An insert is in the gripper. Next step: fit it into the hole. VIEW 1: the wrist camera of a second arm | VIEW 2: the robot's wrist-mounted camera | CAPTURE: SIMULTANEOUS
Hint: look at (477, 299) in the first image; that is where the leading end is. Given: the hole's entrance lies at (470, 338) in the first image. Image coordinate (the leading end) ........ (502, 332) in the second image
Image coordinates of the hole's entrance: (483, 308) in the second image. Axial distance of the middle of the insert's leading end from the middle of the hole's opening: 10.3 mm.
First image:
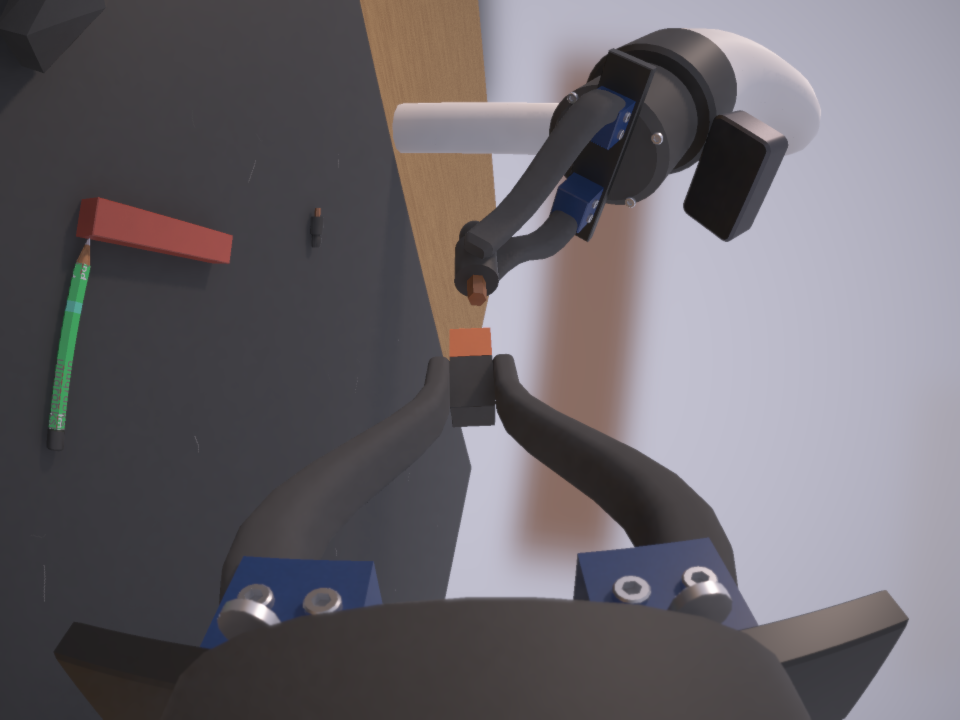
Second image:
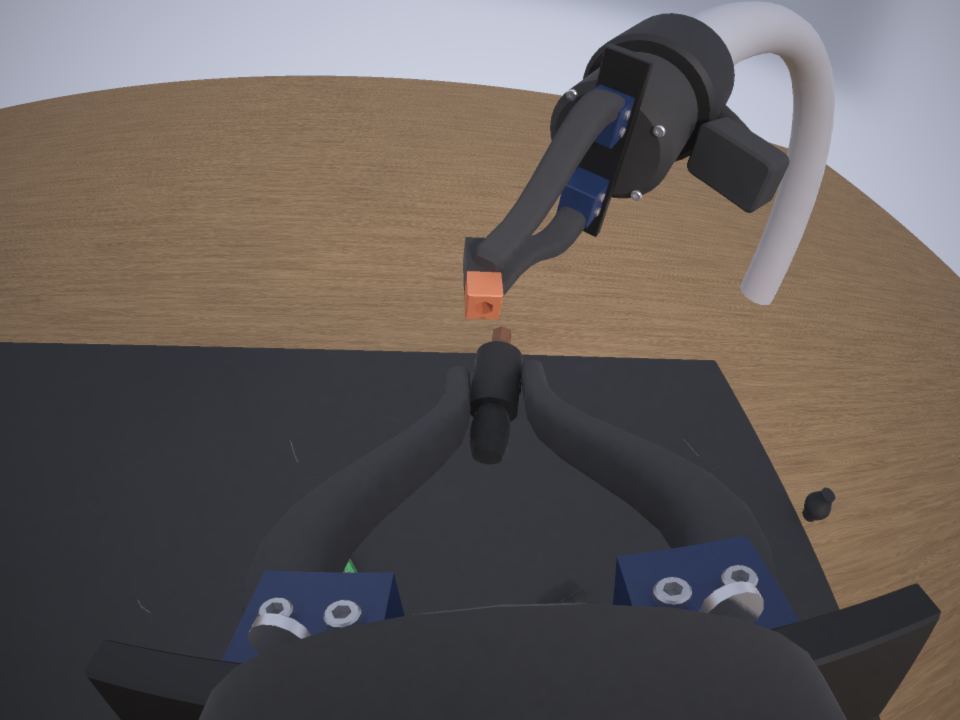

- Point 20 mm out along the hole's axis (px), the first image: (468, 284)
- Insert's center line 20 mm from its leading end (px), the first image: (475, 258)
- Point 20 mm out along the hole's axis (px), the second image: (487, 366)
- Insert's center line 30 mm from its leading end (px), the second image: (490, 430)
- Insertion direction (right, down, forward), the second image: [-0.05, -0.82, 0.57]
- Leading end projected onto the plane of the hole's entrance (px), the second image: (499, 303)
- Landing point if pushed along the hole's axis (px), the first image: (478, 328)

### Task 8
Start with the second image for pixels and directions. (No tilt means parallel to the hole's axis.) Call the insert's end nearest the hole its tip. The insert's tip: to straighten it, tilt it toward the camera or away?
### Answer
Toward, by 2°.

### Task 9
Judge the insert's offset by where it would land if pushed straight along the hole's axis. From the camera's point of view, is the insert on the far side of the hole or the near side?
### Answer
The near side

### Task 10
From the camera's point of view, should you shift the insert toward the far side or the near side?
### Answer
The far side

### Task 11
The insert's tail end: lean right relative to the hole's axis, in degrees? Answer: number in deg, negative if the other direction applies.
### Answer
-9

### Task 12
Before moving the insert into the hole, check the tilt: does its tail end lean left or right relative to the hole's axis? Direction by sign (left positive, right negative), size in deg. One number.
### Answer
9

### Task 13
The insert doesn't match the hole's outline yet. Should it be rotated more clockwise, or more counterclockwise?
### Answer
It should be rotated more clockwise.

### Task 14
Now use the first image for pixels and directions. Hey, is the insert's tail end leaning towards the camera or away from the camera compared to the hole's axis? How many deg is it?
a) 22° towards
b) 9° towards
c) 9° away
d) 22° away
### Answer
c

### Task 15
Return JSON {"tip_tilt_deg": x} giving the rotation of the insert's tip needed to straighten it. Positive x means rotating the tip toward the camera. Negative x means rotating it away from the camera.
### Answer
{"tip_tilt_deg": -9}
